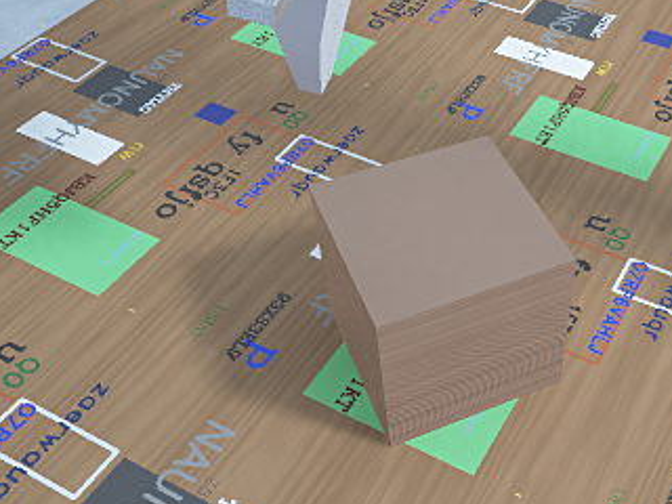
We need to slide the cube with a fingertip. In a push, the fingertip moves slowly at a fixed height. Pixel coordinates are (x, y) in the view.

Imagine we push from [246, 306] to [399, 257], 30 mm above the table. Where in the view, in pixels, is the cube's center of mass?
[440, 287]

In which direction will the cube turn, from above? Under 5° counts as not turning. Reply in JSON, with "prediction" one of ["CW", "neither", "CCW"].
{"prediction": "CW"}
